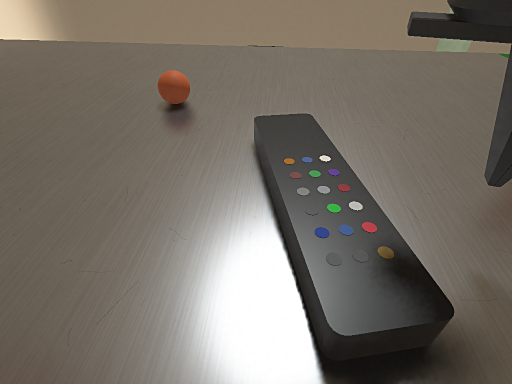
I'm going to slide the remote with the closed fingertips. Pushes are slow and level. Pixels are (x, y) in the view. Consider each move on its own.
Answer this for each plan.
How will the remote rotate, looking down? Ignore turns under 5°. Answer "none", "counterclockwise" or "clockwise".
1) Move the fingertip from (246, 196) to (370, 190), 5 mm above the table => clockwise
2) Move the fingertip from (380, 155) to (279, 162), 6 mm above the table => counterclockwise
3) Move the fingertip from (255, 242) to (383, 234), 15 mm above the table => counterclockwise
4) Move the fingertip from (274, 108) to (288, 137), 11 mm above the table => none
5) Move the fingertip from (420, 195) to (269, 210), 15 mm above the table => clockwise
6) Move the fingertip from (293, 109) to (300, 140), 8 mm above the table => none
